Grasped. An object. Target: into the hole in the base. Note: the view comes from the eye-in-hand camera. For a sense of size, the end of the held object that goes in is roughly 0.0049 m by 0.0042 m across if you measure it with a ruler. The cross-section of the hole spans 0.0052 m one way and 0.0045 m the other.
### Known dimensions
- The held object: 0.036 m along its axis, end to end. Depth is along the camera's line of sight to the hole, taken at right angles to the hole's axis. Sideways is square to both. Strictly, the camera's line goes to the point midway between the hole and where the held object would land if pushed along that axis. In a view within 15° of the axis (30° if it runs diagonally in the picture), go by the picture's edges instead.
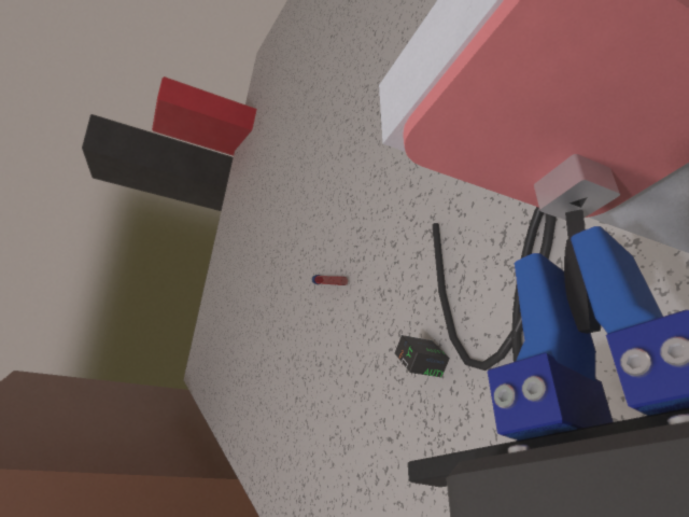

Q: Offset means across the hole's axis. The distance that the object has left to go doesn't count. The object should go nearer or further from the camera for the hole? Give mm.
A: Nearer, 3.0 mm.
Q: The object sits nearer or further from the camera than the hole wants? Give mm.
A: Further, 3.0 mm.
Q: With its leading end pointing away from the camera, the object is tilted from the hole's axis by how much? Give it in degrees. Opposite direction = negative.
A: -7
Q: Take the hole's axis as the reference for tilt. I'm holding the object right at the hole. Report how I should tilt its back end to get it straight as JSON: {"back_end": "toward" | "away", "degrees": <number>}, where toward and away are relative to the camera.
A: {"back_end": "toward", "degrees": 7}
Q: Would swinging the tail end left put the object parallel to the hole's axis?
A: no
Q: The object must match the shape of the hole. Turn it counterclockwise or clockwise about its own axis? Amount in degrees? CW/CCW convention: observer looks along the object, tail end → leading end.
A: Hard to tell from this view: somewhere between 19 degrees clockwise and 10 degrees counterclockwise. A closer look or another angle would help.
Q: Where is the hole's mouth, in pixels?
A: (579, 202)
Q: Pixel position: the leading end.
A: (574, 212)
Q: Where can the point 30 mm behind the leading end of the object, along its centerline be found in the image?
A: (586, 311)
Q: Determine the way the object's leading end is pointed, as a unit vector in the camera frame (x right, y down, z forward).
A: [0.06, -0.94, 0.35]
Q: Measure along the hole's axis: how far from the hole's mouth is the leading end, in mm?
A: 1.0 mm
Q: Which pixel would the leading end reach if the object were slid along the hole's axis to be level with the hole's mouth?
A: (574, 209)
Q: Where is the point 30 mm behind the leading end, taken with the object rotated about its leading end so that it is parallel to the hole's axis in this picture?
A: (602, 304)
